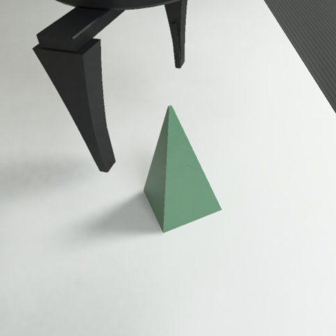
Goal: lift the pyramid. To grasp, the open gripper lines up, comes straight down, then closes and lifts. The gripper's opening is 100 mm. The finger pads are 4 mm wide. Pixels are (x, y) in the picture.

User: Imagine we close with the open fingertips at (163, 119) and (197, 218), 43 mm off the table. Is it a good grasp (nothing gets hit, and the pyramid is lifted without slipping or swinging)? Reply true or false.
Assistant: true
